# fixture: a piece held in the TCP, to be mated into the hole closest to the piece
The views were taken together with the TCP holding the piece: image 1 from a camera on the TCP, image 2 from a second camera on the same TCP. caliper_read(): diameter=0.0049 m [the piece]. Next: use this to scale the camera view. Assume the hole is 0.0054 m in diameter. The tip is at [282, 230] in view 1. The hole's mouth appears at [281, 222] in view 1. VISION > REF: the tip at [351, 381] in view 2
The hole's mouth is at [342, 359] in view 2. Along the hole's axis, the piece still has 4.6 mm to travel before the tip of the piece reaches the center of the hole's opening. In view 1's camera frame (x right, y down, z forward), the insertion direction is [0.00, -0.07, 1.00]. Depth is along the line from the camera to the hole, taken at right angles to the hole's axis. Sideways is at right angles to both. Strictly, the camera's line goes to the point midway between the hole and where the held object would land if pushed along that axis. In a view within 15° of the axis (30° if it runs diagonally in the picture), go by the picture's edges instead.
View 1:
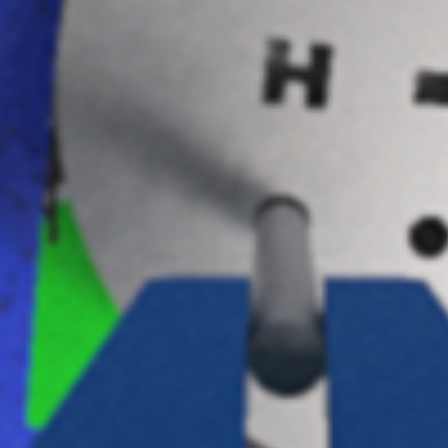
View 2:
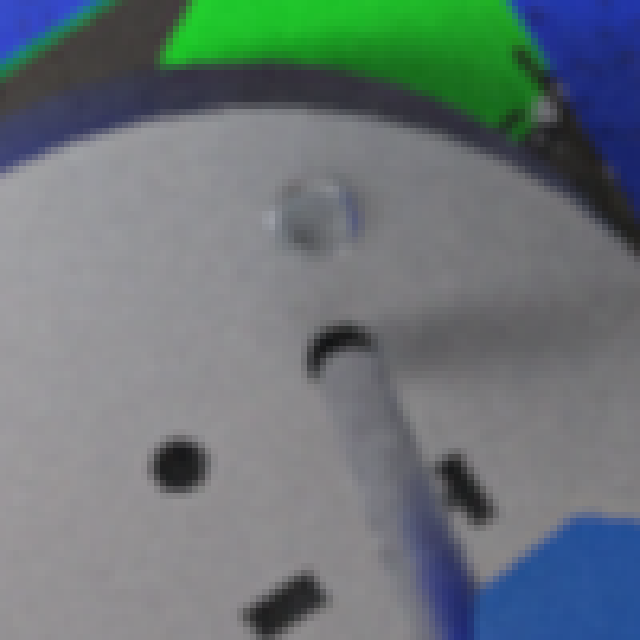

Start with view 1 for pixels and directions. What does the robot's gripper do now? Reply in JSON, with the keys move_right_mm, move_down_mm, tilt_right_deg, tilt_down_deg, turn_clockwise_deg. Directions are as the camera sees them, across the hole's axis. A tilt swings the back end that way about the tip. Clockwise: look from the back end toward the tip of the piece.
{"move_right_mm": 0.0, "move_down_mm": 0.0, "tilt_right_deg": 0, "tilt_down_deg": 0, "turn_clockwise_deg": 0}
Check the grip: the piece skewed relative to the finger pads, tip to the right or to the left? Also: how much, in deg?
left, 1 degree
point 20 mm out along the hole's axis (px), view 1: [281, 259]
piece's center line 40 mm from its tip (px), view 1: [286, 325]
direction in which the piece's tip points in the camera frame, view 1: [-0.01, -0.07, 1.00]
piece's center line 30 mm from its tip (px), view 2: [427, 566]
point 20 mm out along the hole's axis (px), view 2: [389, 466]
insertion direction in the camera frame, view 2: [-0.18, -0.38, 0.91]
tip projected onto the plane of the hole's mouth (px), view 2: [342, 359]
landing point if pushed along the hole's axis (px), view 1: [282, 222]
